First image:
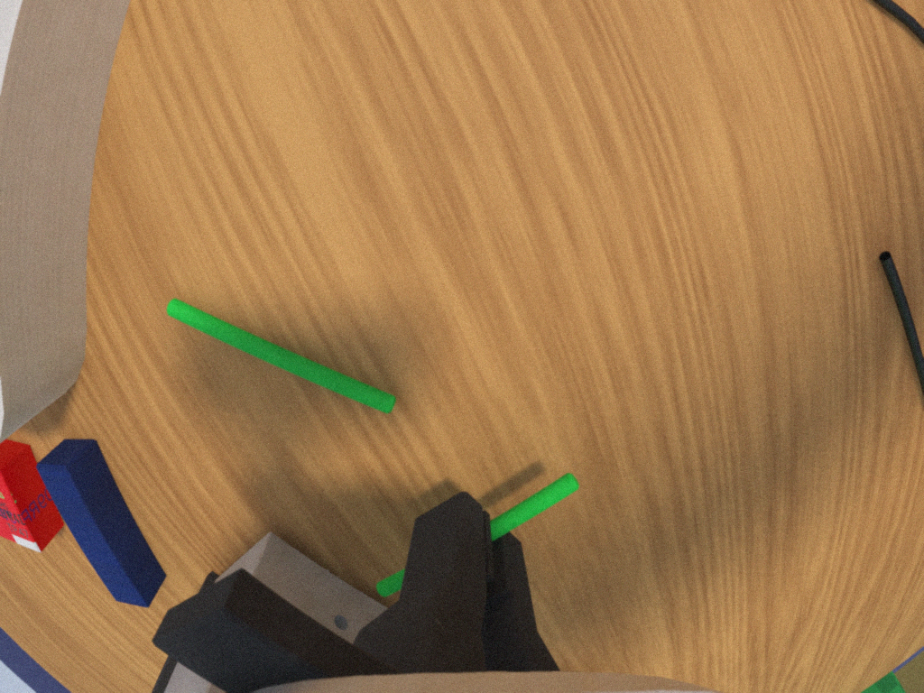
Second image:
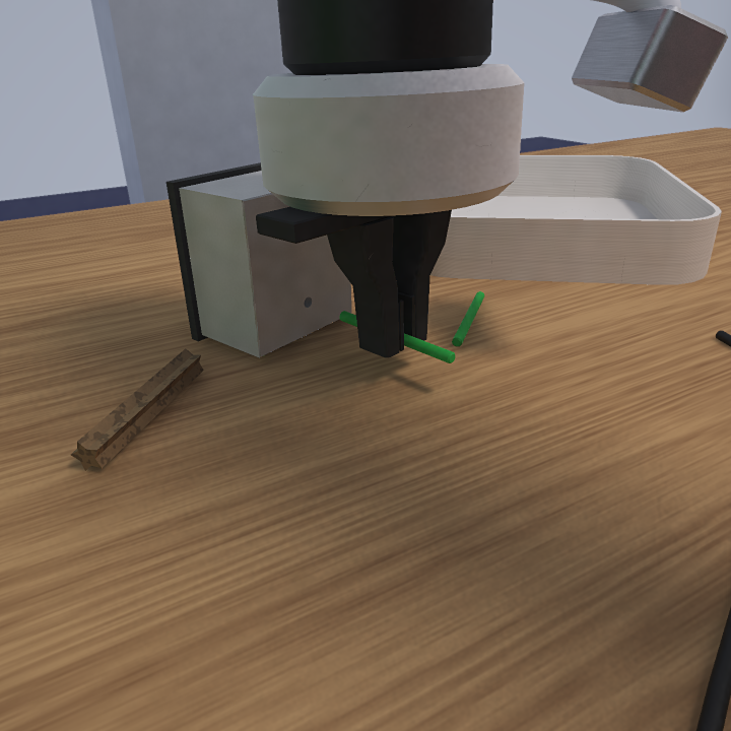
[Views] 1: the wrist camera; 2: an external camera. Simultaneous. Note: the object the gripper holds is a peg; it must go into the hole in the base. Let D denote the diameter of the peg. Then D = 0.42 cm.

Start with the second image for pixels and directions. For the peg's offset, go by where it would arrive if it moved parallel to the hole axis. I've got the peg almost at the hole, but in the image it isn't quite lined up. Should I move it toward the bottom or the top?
top

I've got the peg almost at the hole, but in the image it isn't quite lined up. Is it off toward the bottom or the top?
bottom

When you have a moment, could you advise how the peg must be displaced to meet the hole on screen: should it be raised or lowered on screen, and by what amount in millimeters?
Raised, 1 mm

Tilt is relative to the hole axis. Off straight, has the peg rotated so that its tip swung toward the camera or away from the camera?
Away from the camera

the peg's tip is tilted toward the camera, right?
no

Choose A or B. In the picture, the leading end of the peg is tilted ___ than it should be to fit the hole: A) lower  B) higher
B

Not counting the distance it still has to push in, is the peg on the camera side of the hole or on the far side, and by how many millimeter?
On the far side, 2 mm.

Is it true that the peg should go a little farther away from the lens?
No
